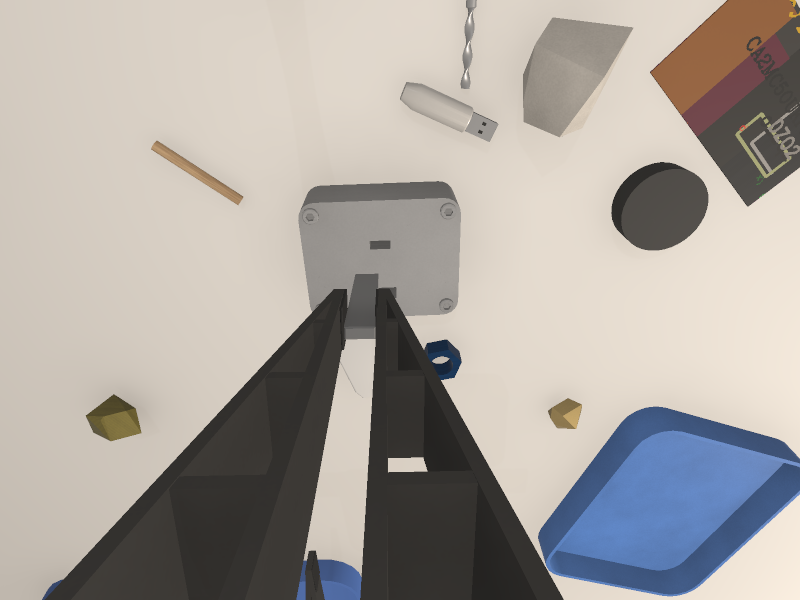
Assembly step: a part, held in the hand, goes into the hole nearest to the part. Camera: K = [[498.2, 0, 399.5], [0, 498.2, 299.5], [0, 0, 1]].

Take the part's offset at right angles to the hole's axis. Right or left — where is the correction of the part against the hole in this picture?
Right
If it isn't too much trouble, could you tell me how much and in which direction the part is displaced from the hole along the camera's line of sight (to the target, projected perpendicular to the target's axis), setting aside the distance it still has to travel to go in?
0.9 mm away from the camera
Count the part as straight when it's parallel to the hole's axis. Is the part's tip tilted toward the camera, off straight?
No.
